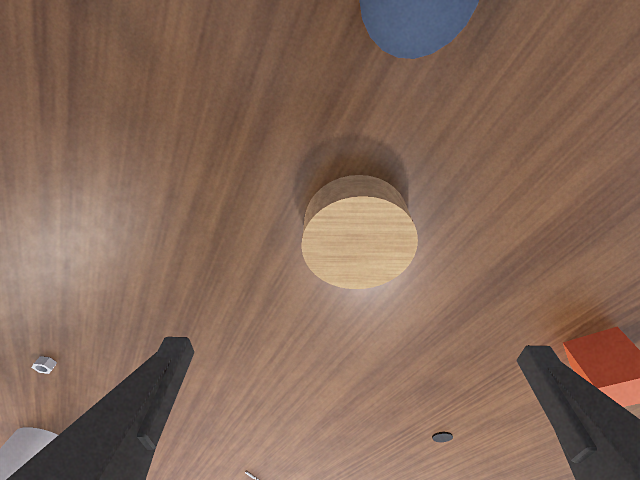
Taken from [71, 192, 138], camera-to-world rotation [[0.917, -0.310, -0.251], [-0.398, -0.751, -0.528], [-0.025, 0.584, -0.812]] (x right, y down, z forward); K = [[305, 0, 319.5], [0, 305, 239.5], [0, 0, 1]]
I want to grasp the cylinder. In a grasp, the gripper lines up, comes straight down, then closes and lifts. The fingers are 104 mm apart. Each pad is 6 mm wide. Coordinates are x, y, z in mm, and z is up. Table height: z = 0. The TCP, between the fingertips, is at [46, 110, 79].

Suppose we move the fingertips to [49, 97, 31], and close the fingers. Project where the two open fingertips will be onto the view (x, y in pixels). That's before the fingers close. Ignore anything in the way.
[252, 270] and [475, 275]

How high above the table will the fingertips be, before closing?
31 mm

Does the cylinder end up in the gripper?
No
